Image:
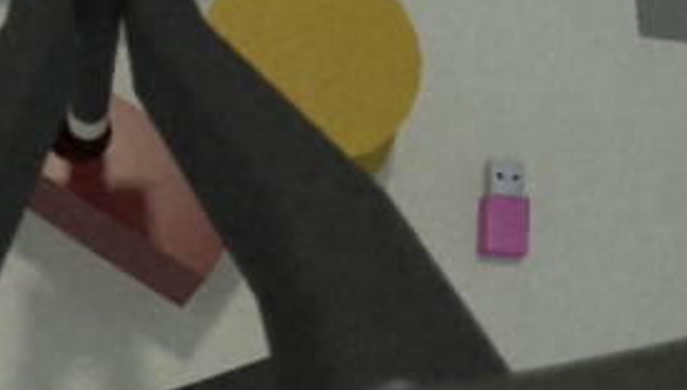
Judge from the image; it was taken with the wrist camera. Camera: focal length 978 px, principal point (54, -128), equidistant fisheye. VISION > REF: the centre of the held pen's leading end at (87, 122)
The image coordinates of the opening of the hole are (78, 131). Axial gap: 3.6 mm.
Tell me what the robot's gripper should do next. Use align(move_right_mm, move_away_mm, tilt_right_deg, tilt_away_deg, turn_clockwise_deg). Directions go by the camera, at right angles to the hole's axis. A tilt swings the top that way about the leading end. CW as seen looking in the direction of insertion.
align(-2.1, -1.4, 0, 0, 0)

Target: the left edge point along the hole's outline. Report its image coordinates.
(44, 129)

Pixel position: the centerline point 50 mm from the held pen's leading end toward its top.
(95, 37)

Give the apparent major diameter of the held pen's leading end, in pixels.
30 px

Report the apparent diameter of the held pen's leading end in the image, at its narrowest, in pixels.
28 px

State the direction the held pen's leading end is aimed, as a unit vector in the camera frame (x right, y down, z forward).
[0.00, 0.56, 0.83]

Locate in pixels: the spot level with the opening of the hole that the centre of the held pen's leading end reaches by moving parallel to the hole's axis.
(87, 127)
